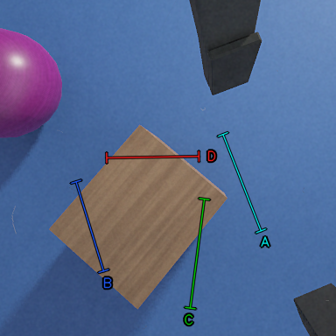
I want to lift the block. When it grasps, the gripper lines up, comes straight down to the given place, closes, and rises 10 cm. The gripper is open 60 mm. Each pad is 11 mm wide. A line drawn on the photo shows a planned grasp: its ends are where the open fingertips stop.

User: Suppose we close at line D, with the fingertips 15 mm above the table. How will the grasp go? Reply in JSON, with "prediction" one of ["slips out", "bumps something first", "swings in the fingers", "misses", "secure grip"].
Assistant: {"prediction": "slips out"}
